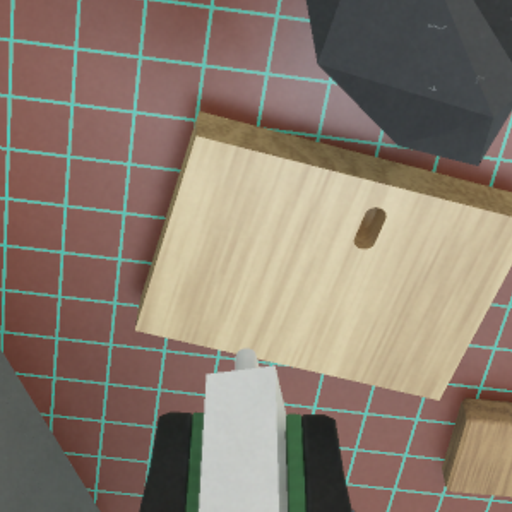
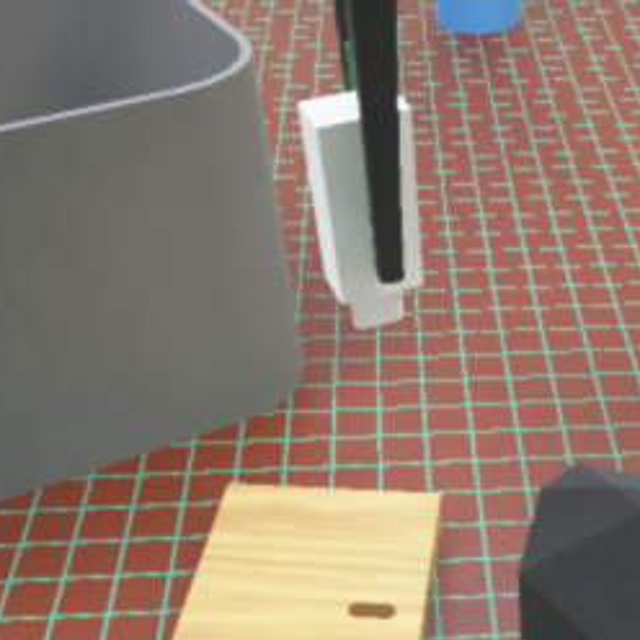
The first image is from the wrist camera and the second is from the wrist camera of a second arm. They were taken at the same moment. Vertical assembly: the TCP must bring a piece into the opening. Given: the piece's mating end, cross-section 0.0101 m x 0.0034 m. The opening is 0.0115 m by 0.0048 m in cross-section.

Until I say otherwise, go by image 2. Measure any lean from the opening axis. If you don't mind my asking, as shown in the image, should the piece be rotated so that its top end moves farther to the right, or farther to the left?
Its top end should move 2° farther to the right.
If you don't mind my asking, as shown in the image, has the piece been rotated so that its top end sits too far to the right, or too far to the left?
Its top end sits 2° too far to the left.
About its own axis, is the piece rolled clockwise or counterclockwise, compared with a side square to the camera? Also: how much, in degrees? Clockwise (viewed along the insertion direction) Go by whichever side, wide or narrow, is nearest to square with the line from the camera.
15° counterclockwise
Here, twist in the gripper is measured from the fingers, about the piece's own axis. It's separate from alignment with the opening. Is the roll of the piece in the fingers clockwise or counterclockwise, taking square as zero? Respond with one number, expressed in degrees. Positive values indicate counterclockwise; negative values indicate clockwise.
+11
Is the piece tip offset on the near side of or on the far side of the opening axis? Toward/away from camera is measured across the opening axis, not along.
far side
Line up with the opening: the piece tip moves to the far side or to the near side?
near side
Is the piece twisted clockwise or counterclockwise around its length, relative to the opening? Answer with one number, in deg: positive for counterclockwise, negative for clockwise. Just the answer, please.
+27
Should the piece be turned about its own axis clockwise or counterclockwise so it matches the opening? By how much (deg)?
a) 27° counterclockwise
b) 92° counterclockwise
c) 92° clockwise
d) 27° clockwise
d
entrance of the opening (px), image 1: (370, 228)
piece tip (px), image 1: (249, 369)
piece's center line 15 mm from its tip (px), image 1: (249, 444)
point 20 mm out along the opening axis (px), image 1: (380, 289)
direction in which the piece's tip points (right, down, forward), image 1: [0.01, -0.50, 0.87]
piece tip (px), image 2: (378, 320)
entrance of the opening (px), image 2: (371, 610)
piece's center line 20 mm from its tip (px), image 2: (365, 208)
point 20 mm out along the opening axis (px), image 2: (363, 542)
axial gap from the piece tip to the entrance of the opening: 52.1 mm
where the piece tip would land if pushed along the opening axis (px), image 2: (396, 530)
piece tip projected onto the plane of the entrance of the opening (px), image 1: (251, 189)
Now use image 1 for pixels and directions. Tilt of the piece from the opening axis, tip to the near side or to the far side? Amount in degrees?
2° to the near side
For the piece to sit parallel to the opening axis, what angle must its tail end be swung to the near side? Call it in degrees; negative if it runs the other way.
+2
